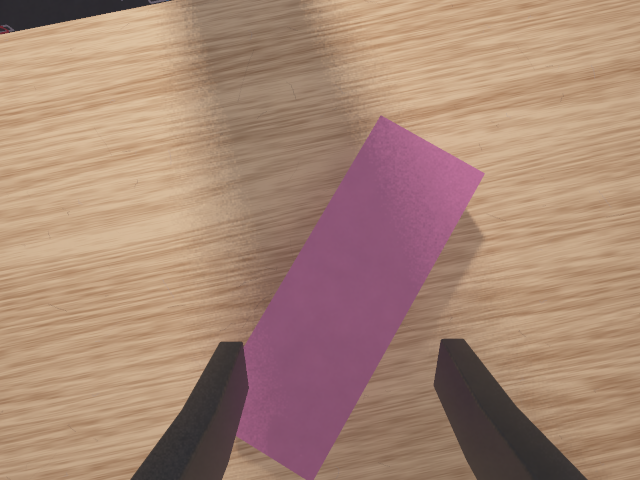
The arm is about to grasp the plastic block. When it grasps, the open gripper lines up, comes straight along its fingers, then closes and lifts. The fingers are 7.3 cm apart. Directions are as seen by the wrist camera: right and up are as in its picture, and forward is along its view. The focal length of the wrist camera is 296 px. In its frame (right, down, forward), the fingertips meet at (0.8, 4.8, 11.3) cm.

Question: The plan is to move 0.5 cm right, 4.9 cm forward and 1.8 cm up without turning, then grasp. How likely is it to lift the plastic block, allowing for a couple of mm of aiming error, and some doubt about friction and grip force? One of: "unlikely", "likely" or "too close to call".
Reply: unlikely

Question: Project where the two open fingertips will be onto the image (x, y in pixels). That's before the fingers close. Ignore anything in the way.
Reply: (277, 294) and (410, 292)

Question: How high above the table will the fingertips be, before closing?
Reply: 2.7 cm
